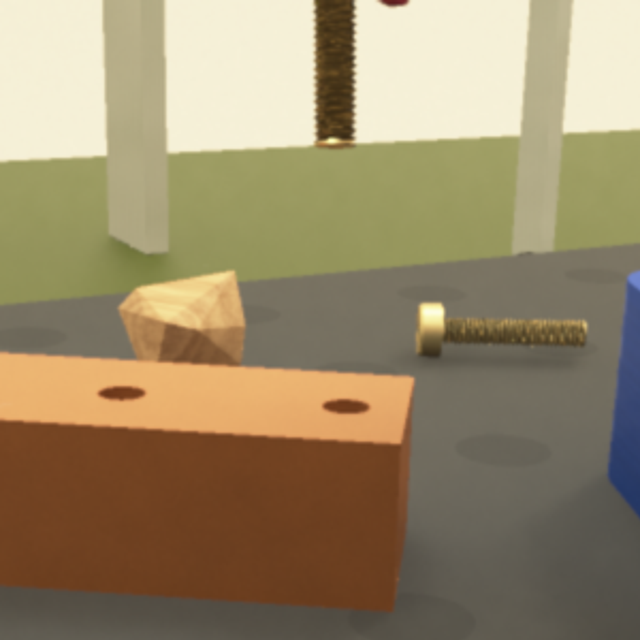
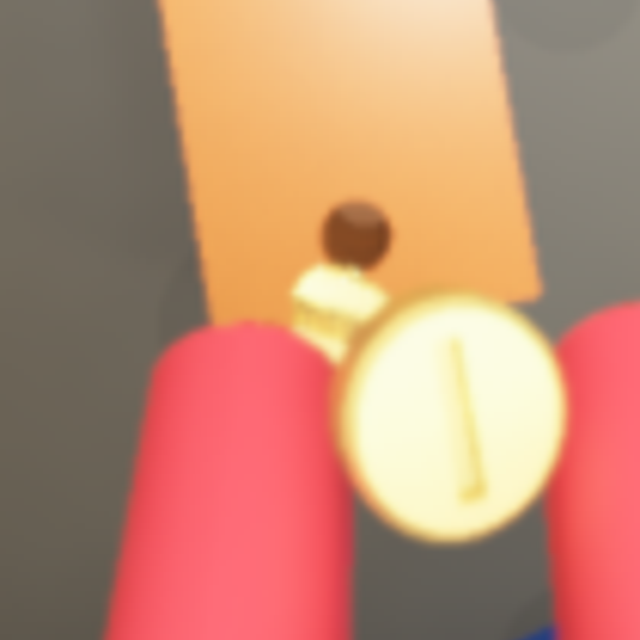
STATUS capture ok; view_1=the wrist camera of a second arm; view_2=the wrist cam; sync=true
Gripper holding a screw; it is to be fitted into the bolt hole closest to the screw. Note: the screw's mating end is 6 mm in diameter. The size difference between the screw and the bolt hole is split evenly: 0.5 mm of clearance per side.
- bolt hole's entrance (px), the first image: (346, 406)
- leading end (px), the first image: (335, 146)
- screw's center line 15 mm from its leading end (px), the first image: (334, 30)
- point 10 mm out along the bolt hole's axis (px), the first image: (348, 338)
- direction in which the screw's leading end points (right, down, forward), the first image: [0.00, 0.99, 0.14]
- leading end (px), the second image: (331, 308)
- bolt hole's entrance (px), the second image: (356, 236)
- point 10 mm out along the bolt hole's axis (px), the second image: (350, 261)
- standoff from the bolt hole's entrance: 36.1 mm
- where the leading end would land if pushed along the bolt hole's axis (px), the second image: (356, 208)
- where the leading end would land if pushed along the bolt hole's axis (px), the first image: (328, 404)
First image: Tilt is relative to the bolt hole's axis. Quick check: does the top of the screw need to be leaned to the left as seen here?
No.
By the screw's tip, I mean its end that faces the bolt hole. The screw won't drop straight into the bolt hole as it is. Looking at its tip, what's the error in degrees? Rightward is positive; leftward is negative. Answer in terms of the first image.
+2°
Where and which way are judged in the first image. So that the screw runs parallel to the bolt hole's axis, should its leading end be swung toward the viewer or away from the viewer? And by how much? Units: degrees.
away, 15 deg
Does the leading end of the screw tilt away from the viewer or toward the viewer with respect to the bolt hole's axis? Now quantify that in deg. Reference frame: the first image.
toward, 15 deg
